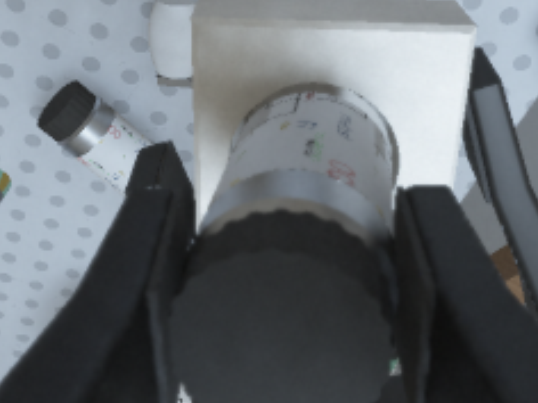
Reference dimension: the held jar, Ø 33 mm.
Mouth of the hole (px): (314, 166)
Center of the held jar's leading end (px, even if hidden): (314, 153)
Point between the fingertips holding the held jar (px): (290, 251)
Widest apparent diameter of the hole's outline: 172 px
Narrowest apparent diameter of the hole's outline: 156 px
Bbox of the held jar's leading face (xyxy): [249, 89, 381, 212]
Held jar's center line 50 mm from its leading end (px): (293, 267)
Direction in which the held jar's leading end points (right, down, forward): [0.10, -0.44, 0.89]
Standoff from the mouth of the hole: 2 mm
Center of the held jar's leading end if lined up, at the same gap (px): (314, 169)
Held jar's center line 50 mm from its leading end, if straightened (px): (325, 276)
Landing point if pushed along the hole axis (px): (314, 149)
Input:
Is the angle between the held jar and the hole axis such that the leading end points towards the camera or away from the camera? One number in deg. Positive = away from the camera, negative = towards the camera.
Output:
2.3
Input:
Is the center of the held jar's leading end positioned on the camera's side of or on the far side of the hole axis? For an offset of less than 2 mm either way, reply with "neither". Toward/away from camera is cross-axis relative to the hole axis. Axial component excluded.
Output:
Camera's side
